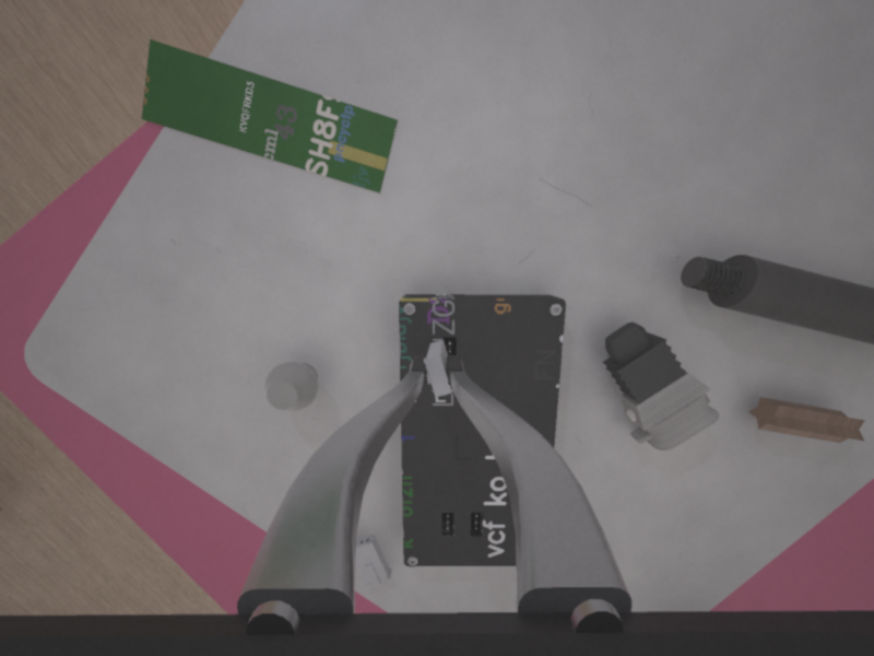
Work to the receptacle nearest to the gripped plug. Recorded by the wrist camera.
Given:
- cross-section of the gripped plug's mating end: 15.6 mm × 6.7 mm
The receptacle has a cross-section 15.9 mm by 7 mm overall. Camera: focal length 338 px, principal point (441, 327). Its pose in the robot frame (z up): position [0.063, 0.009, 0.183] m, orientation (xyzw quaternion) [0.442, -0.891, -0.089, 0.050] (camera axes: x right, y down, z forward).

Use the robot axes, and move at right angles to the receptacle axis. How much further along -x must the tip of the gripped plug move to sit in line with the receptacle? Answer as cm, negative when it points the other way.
0.19

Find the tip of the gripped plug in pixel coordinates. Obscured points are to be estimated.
(441, 356)

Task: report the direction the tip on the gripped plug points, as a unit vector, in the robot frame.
[-0.03, -0.05, -1.00]

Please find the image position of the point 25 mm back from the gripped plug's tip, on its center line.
(438, 373)

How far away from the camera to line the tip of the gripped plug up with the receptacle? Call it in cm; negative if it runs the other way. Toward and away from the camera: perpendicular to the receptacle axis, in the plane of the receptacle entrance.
-0.07

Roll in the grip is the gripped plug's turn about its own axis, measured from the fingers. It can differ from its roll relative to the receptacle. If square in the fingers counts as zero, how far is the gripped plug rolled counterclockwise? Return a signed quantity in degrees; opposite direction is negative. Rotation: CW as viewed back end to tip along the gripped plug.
17

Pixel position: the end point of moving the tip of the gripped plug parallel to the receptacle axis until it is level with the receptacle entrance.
(441, 354)

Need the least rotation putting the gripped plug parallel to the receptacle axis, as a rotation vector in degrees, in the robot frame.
[3, -2, 0]

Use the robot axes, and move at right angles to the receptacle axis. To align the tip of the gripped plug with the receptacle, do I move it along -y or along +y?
-y

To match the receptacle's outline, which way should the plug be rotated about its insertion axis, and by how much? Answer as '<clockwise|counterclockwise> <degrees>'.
clockwise 17

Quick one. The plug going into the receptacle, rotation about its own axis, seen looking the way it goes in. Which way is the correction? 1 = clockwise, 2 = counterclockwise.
1

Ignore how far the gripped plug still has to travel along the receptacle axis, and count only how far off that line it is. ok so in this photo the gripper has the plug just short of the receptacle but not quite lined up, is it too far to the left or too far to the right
too far to the left

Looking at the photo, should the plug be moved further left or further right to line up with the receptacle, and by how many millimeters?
Further right, 4.6 mm

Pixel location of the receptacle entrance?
(449, 352)

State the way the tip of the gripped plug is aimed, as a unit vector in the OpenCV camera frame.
[0.05, -0.21, 0.98]

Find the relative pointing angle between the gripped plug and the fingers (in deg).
3°
